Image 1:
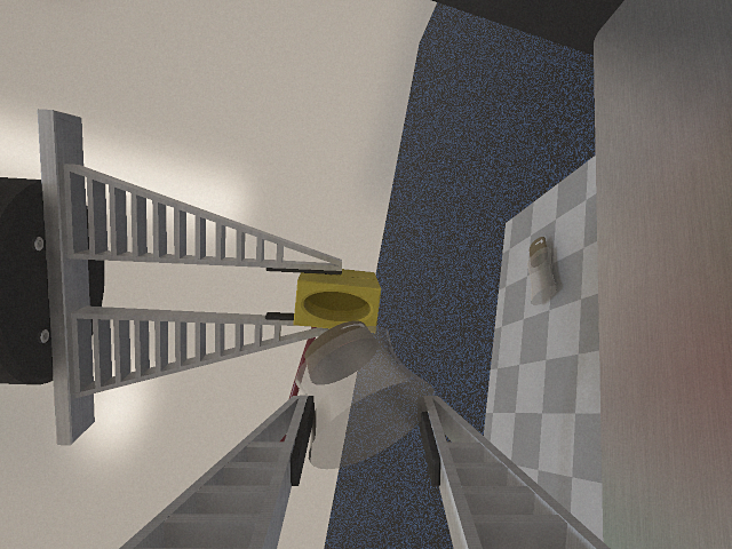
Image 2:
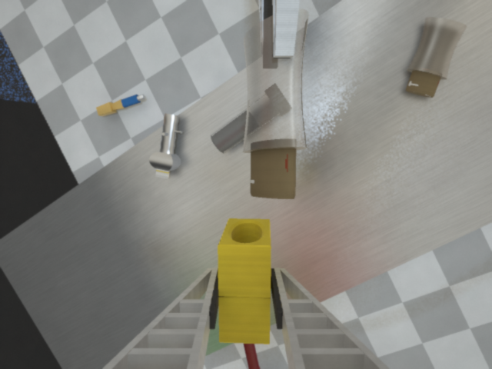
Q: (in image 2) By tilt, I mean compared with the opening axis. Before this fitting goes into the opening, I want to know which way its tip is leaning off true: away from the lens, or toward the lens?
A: Toward the lens
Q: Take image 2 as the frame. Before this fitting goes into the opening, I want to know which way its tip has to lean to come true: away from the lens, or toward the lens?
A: Away from the lens
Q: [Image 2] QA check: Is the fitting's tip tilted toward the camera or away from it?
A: The tip is tilted 8.7° toward the camera.
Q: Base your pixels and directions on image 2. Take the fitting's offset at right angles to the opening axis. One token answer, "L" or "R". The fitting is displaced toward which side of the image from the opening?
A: R
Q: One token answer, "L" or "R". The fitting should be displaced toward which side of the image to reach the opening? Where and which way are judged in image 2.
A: L
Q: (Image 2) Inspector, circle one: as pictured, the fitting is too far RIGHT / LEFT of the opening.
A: Right
